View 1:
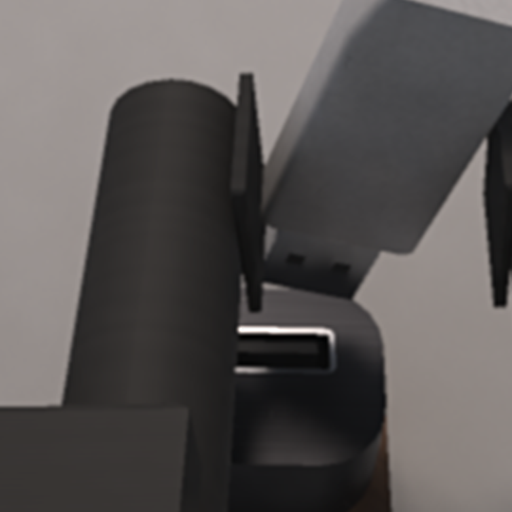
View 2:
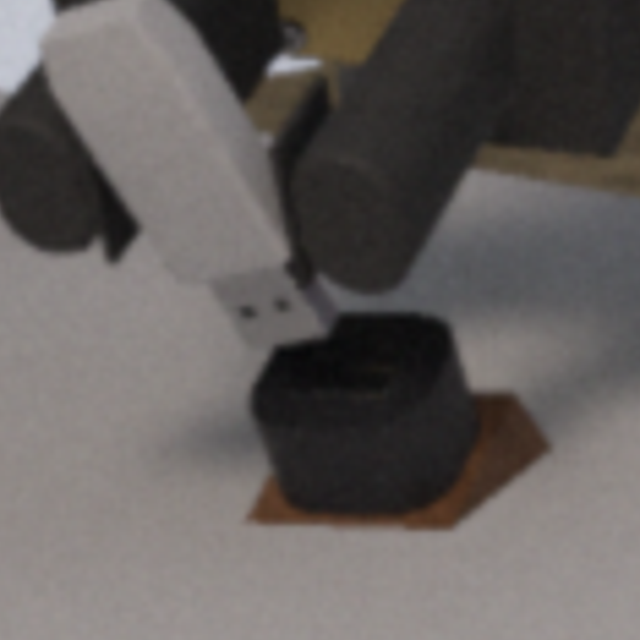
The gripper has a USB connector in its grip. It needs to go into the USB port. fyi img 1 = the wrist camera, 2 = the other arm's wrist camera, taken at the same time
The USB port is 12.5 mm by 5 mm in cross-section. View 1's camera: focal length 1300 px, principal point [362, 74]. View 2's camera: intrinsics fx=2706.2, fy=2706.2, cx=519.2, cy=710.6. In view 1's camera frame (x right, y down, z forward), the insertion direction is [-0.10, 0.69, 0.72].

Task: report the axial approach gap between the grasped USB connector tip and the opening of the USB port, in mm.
11 mm
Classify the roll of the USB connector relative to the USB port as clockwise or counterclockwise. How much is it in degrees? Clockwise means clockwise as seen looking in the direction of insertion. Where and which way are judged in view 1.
Clockwise, 2 degrees
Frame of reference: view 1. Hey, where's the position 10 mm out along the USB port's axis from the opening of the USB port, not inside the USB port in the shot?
[282, 302]
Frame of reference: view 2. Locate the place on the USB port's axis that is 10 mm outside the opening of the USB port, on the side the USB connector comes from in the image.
[322, 320]
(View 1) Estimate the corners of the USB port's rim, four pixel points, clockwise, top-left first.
[225, 330], [330, 333], [331, 370], [223, 368]
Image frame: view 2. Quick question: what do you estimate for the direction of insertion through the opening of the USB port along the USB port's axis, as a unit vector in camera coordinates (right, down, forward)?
[0.22, 0.70, 0.68]
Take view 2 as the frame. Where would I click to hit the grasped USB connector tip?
[295, 332]
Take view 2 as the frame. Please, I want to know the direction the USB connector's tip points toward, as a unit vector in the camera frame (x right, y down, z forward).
[0.44, 0.69, 0.58]
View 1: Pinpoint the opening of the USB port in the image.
[277, 350]
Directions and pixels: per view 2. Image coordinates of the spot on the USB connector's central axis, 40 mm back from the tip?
[123, 63]
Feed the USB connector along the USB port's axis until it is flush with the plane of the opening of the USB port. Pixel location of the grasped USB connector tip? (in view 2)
[319, 400]
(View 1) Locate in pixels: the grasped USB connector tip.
[302, 276]
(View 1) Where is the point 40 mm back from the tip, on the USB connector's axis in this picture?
[433, 36]
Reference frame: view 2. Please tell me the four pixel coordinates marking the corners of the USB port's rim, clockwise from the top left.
[306, 370], [396, 371], [382, 397], [292, 395]
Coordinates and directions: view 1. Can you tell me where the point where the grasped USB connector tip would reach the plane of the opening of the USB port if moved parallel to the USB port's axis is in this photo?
[296, 327]
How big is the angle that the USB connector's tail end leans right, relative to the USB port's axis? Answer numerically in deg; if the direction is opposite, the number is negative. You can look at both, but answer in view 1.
14
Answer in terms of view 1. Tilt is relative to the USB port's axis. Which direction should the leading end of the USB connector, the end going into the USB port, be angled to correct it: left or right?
right
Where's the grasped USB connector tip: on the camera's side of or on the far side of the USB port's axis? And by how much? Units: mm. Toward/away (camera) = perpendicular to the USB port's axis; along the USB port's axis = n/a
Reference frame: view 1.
Far side, 3 mm
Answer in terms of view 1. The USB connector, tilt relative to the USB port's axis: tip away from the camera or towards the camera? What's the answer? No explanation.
Towards
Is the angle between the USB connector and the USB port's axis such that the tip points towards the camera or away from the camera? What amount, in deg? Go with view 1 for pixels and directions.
Towards, 2 degrees
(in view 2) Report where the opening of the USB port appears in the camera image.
[344, 383]
